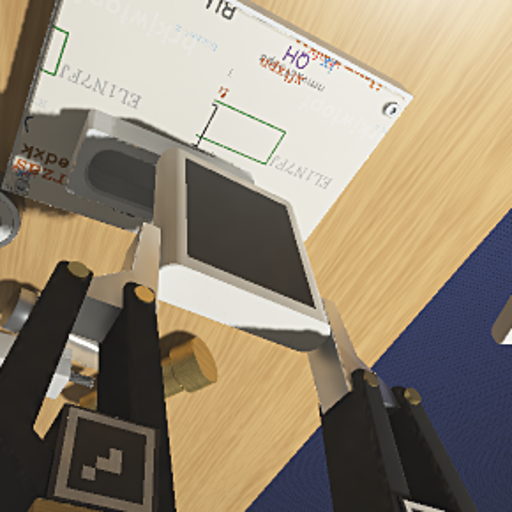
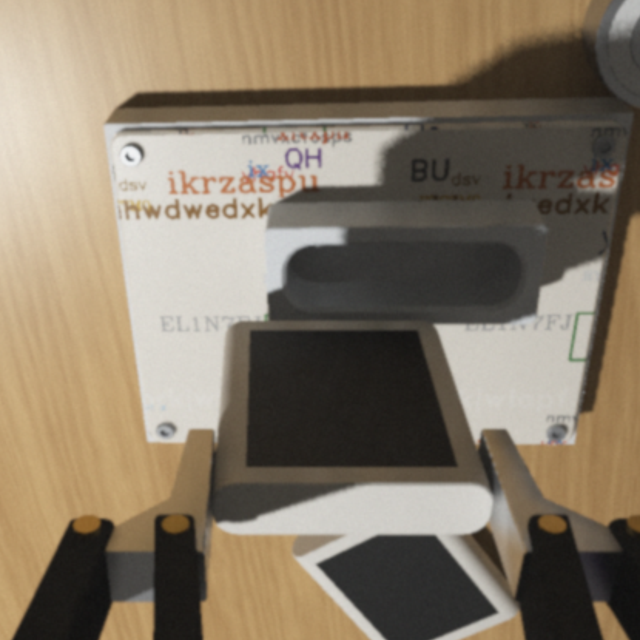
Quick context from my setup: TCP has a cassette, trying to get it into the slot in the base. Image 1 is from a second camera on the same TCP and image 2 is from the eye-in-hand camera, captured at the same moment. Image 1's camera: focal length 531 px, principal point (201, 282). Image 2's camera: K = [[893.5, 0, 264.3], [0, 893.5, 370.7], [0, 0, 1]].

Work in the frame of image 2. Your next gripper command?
Tilt the cassette's tail end 4° to the left, pivoting on its leading end. Roll it 2° anticlockwise, as seen from its tail end. Shift the cassette 0.0188 m to the right and 0.0129 m nearer to the camera. Then push it straight in.
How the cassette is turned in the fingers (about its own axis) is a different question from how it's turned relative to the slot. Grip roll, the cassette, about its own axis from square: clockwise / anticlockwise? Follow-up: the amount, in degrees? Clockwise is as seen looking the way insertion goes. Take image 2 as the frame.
0°
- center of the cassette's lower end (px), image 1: (227, 189)
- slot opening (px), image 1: (164, 193)
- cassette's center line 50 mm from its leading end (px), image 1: (239, 279)
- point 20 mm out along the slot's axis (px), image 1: (167, 225)
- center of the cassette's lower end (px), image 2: (331, 342)
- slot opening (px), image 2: (402, 277)
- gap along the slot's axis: 0.0071 m
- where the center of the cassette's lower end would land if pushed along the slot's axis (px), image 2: (331, 328)
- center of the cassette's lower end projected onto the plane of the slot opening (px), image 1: (224, 179)
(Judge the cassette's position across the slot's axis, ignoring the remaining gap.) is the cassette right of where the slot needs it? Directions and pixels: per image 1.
yes
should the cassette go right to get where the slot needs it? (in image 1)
no
